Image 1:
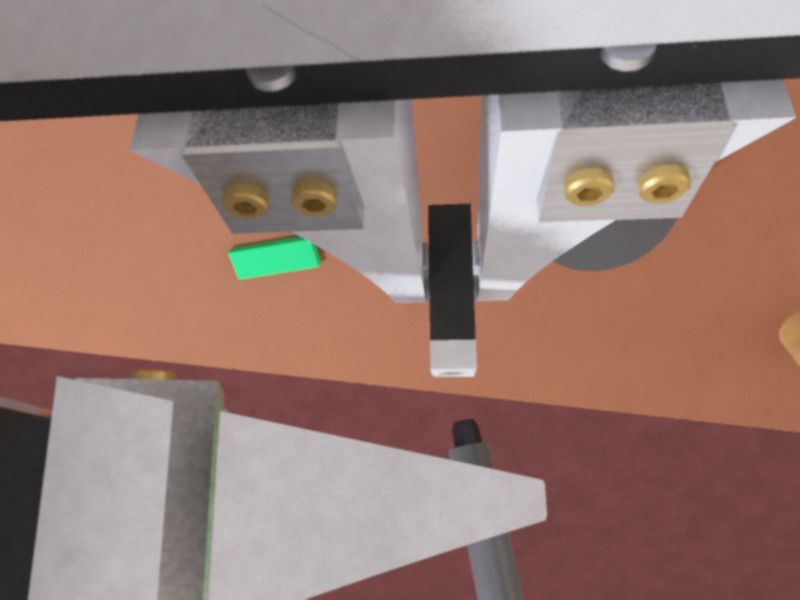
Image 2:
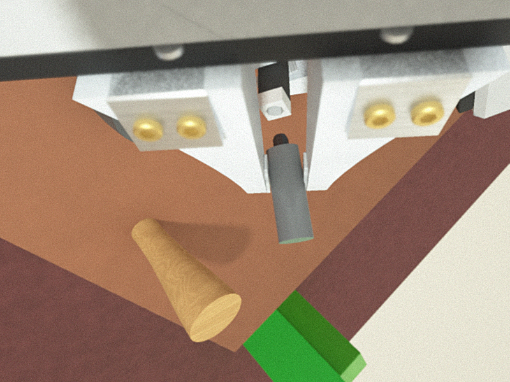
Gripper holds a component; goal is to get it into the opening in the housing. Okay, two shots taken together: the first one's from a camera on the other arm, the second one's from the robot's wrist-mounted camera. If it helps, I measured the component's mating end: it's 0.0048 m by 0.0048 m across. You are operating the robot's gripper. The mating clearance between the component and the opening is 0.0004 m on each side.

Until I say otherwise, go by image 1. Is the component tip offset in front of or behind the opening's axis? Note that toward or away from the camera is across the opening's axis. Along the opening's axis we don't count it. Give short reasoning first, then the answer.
Image 1: tip at (463,420), opening at (453,374)
Image 2: tip at (279,135), opening at (274,111)
Let g be the gap along the axis, d the offset away from image 1's camera, and s the offset to the right in image 1
s ≈ 1.6 mm
In image 1 it looks 8.7 mm out along the axis: 0.99 g + 0.13 d = 8.7
In image 2 it looks 1.3 mm across the axis (right is positive): -0.93 d + 0.36 s = 1.3
Solving: g = 8.9 mm, d = -0.8 mm
Answer: In front

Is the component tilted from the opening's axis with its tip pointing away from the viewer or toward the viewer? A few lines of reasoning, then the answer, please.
If it were straight, the component would be seen about 87° from end-on
It's seen about 84° from end-on
Its tail end leans 87 - 84 = 3° toward the viewer, so its tip points away from the viewer
Answer: Away

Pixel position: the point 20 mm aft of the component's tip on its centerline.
(487,534)

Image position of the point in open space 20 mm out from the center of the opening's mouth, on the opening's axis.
(456,483)

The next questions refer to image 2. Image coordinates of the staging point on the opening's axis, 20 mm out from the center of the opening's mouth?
(276,163)

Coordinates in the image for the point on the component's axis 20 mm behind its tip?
(288,193)

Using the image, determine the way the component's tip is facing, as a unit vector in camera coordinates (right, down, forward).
[-0.12, -0.95, 0.30]

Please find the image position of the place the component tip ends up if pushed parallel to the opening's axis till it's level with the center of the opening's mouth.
(279,113)

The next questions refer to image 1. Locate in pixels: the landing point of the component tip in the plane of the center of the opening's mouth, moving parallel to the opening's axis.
(461,373)
